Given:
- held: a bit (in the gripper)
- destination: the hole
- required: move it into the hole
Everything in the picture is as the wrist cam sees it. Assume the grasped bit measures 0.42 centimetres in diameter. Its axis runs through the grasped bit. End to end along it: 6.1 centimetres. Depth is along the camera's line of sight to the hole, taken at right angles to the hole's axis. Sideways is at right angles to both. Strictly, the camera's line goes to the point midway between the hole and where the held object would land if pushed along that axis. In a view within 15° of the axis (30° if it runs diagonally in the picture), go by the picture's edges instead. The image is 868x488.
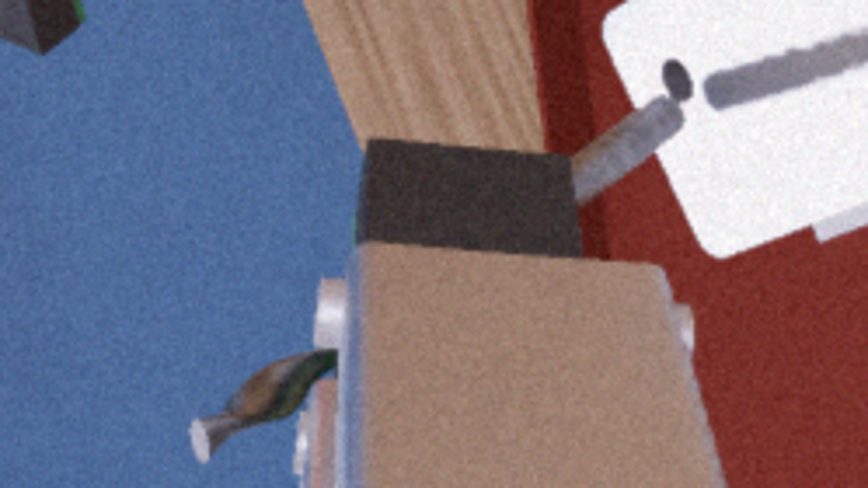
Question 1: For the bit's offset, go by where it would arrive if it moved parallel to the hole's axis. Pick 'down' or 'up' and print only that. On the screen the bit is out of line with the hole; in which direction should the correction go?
up
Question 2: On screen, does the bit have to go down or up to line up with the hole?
Up
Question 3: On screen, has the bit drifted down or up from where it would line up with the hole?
Down
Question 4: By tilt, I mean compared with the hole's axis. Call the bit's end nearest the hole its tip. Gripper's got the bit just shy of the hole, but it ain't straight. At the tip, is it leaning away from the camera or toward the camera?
Away
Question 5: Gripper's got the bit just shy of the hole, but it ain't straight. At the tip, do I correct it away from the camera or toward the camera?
Toward
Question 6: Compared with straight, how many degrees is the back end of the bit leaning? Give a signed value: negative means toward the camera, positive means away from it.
-12.5°
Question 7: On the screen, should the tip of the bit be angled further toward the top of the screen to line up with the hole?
No
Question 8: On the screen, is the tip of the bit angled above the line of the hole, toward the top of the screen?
Yes
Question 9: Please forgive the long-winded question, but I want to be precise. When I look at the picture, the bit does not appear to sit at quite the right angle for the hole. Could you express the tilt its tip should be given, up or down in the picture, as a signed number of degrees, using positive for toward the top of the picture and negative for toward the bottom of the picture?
-9.0°
